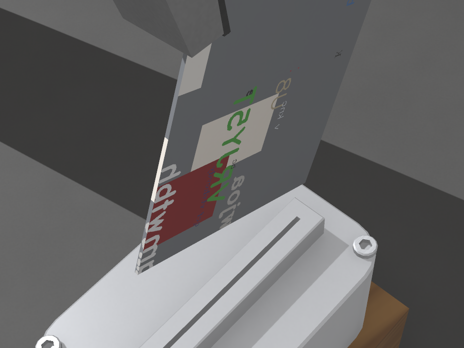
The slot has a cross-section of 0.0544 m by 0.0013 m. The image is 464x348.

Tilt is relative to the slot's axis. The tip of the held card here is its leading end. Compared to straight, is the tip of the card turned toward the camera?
Yes
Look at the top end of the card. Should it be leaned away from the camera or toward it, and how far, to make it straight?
Toward the camera, 15 degrees
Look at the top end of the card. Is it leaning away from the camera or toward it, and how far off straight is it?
Away from the camera, 15 degrees
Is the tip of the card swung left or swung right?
It's swung left.
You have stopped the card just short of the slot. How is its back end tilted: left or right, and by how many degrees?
Right, 17°
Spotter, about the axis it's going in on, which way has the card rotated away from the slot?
Clockwise
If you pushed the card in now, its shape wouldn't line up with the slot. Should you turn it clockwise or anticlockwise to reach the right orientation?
Turn it anticlockwise.
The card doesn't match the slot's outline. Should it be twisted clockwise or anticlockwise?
anticlockwise
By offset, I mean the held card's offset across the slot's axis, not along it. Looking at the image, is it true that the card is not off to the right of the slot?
No
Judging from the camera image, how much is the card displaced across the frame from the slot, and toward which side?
1 mm toward the right
